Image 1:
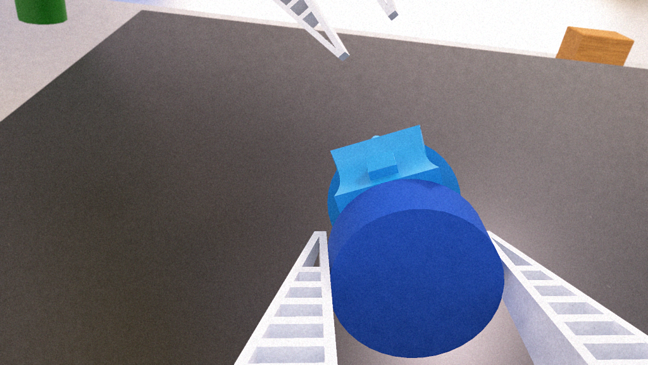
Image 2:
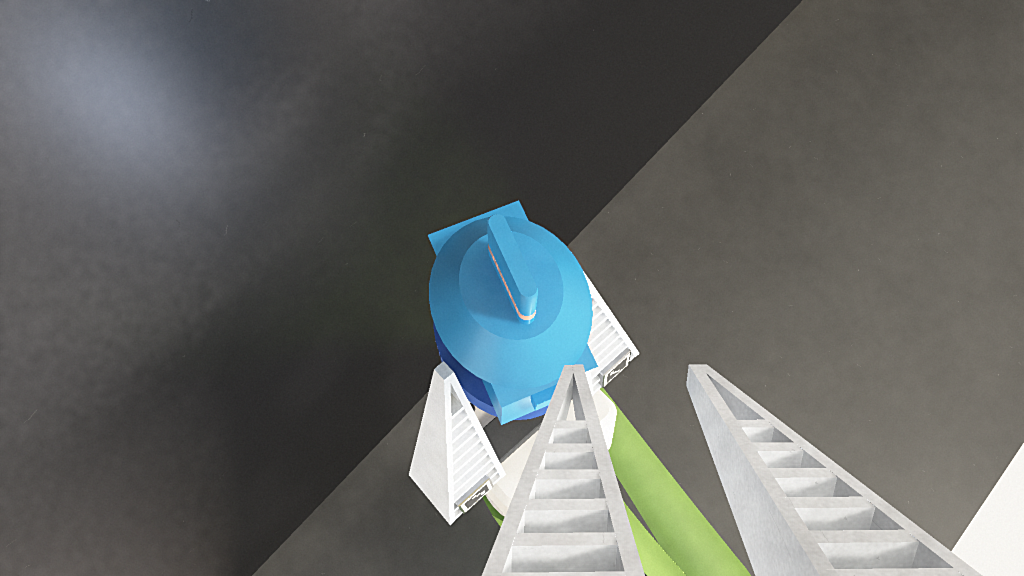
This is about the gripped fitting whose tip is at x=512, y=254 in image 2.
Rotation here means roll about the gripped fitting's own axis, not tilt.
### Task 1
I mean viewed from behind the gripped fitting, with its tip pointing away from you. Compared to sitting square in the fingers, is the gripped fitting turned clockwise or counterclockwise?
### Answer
Counterclockwise
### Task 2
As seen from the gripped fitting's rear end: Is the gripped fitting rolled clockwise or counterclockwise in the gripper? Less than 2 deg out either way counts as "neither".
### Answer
Counterclockwise
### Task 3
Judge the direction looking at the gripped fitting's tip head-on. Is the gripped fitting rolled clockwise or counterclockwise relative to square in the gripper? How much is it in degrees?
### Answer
18 deg clockwise
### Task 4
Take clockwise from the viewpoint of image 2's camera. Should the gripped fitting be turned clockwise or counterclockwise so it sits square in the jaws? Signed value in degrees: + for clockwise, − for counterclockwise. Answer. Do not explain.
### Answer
-18
